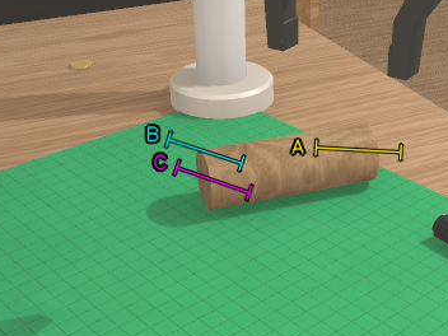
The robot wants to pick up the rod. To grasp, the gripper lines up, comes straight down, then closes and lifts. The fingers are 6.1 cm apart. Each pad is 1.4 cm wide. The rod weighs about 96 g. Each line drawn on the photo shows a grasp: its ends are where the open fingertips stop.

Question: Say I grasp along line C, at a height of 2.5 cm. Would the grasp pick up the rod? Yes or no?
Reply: No
